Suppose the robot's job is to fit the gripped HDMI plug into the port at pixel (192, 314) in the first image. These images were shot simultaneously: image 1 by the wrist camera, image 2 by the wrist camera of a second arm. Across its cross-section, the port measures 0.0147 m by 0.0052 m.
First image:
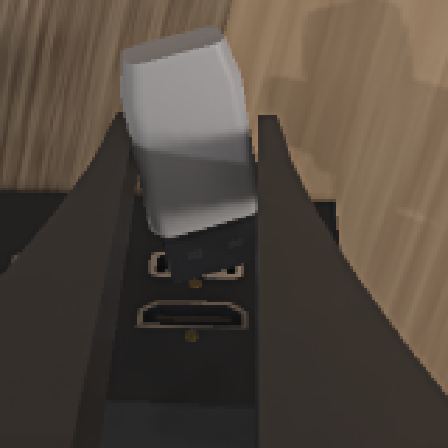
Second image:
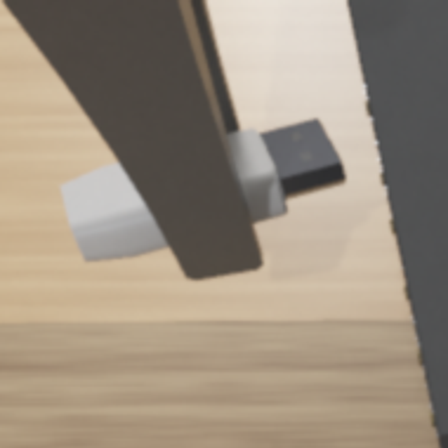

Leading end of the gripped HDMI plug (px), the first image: (215, 264)
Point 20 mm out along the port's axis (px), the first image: (192, 199)
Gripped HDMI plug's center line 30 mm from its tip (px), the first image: (181, 88)
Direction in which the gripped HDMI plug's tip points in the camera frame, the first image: [0.15, 0.88, 0.44]
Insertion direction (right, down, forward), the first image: [-0.01, 0.91, 0.42]
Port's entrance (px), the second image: (374, 138)
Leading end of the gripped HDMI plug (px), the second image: (334, 153)
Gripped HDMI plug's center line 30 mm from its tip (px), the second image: (122, 210)
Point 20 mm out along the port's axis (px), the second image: (229, 162)
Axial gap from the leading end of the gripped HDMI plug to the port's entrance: 6.0 mm
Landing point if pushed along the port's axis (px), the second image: (376, 146)
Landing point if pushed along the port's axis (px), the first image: (215, 297)
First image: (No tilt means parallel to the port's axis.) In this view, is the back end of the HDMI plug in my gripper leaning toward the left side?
Yes
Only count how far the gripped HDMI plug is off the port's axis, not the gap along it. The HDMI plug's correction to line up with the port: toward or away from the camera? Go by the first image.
Toward
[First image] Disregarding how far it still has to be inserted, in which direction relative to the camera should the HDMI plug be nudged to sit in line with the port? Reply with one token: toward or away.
toward
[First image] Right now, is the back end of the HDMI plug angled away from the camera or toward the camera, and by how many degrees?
Toward the camera, 2 degrees
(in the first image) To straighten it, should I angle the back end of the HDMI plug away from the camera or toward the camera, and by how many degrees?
Away from the camera, 2 degrees
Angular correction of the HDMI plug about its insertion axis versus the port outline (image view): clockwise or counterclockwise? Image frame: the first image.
clockwise
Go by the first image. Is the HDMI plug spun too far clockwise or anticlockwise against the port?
anticlockwise
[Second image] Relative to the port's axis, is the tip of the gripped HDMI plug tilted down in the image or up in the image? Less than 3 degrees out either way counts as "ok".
Up
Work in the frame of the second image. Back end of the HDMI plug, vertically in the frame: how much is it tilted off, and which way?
5°, down
